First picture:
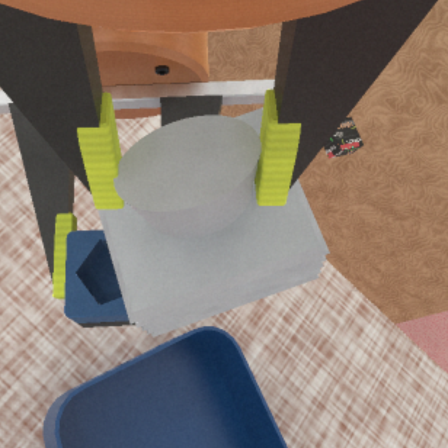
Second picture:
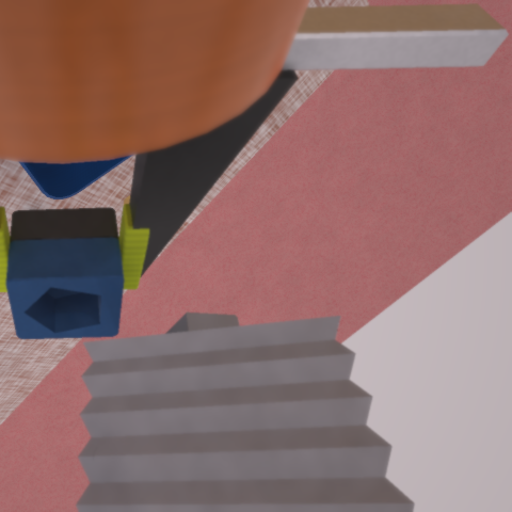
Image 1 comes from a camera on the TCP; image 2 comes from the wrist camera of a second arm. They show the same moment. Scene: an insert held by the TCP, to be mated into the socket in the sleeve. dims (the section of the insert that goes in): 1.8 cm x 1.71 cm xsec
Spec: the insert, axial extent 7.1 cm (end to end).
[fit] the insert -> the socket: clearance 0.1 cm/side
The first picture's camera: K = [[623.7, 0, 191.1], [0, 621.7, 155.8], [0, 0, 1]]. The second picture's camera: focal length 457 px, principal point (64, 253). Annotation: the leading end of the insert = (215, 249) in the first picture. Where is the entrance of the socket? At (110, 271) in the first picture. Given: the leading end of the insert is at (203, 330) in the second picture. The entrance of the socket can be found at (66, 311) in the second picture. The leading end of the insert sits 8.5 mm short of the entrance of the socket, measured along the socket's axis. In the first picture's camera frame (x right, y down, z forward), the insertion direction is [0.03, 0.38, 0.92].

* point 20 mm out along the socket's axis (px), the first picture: (99, 255)
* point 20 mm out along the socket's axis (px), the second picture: (67, 386)
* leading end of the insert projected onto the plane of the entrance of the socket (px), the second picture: (195, 301)
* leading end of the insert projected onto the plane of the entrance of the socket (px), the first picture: (215, 256)
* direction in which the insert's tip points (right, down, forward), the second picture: [0.06, -0.75, 0.65]
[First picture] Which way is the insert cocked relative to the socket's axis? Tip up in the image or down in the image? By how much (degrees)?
1° up
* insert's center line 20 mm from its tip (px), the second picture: (216, 415)
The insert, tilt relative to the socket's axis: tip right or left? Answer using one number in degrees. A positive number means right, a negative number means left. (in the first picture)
4
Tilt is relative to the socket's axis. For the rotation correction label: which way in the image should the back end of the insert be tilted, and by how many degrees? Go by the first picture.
Right, 4°
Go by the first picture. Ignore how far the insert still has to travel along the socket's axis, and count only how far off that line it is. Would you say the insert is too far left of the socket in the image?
No
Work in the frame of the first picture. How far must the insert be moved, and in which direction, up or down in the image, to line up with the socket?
4.3 mm down
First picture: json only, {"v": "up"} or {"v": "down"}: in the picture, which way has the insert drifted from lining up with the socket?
{"v": "up"}
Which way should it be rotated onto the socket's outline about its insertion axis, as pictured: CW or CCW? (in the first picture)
CW
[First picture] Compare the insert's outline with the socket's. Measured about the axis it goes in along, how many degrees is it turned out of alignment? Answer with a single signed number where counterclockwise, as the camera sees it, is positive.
+16 degrees
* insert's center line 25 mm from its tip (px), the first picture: (208, 227)
